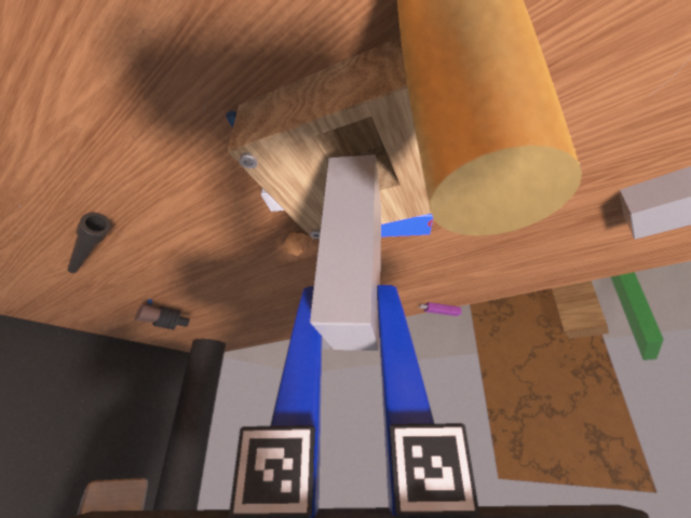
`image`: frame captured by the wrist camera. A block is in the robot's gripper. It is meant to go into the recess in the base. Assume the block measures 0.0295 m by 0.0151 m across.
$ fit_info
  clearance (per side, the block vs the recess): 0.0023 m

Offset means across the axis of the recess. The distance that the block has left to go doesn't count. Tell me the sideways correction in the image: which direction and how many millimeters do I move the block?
Right, 1 mm

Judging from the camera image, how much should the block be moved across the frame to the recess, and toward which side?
1 mm toward the right

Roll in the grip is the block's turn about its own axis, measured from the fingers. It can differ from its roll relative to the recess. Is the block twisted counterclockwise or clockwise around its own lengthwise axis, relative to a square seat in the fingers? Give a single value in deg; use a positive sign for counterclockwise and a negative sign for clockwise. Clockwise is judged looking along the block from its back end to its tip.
8

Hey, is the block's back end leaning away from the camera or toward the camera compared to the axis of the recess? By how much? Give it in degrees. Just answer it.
away, 1°

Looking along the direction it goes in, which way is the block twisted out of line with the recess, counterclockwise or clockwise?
It's twisted 14° clockwise out of line.

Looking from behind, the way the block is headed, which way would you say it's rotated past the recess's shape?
Clockwise.

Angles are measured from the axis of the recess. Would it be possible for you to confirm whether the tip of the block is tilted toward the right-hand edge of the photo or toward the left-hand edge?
It is tilted toward the right-hand edge.

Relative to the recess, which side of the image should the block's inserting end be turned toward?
Left

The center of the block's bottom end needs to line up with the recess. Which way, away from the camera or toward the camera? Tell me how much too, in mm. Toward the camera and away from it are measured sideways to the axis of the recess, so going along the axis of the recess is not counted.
toward, 4 mm

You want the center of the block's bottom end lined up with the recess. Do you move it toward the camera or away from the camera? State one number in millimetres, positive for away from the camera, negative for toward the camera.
-4
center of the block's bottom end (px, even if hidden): [357, 185]
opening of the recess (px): [361, 162]
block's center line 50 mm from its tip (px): [349, 320]
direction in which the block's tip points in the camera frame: [0.06, -0.89, 0.45]
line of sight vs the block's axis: 50°
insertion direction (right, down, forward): [0.02, -0.88, 0.47]
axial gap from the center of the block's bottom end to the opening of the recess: 8 mm
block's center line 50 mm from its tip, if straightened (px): [357, 319]
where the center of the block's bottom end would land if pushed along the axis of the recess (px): [358, 169]
